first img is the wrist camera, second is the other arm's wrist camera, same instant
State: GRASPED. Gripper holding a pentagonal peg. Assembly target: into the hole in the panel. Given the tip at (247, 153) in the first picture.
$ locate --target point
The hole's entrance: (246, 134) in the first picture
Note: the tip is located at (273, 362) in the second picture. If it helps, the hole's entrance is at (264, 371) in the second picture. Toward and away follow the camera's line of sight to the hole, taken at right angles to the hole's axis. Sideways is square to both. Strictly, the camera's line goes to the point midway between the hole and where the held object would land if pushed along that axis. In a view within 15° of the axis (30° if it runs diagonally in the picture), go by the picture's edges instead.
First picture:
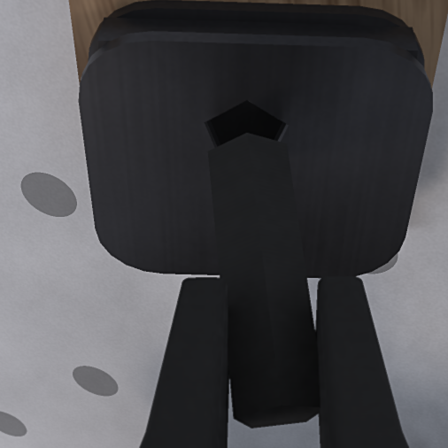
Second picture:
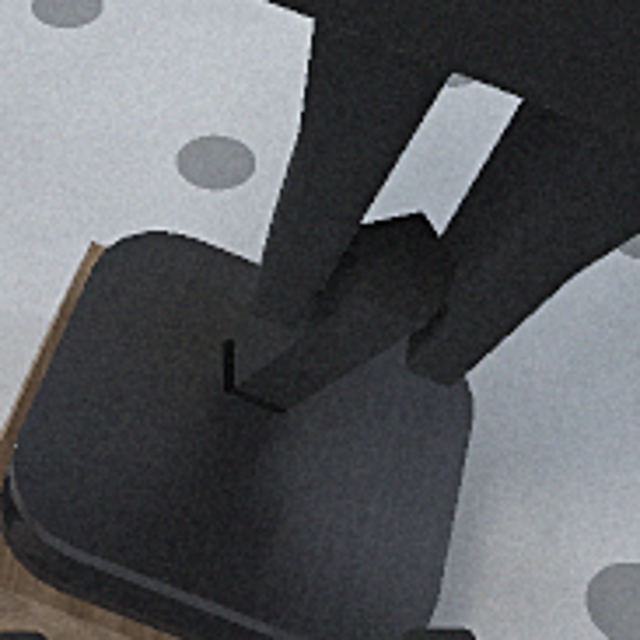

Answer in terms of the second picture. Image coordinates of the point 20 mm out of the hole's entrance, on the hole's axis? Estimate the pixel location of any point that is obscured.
(314, 280)

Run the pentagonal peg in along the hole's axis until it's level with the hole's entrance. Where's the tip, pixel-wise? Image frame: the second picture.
(264, 377)

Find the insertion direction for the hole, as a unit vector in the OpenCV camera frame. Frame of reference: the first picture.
[0.01, -0.65, 0.76]

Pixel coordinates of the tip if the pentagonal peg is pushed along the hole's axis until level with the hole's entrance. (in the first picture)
(247, 138)

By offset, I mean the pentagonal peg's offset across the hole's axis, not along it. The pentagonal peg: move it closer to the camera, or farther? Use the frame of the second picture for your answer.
Farther

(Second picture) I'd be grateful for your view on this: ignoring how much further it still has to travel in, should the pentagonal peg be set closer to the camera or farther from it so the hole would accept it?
farther

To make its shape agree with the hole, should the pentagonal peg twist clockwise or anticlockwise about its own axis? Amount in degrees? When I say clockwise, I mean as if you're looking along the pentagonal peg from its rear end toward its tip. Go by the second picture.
3° clockwise

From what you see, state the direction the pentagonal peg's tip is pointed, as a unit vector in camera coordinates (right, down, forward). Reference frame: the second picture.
[-0.28, 0.23, 0.93]

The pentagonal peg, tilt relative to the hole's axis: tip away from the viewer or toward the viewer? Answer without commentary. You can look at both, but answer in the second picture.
Away

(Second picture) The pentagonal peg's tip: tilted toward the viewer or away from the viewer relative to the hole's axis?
Away

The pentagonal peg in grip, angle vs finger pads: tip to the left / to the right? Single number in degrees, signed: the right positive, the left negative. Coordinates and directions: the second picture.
-6

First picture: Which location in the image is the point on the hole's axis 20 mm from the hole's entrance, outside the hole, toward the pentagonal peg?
(243, 225)

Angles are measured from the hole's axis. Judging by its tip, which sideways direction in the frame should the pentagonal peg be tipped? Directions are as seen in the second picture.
Right

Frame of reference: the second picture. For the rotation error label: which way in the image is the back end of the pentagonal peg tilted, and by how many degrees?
Right, 10°

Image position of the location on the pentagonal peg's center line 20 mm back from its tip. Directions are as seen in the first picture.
(262, 272)

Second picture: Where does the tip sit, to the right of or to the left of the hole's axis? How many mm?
0.4 mm right

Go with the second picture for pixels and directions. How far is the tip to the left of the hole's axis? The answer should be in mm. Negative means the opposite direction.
-0.4

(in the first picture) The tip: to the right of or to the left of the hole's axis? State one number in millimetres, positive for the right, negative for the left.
0.3

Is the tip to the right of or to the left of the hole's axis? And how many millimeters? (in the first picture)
0.3 mm right
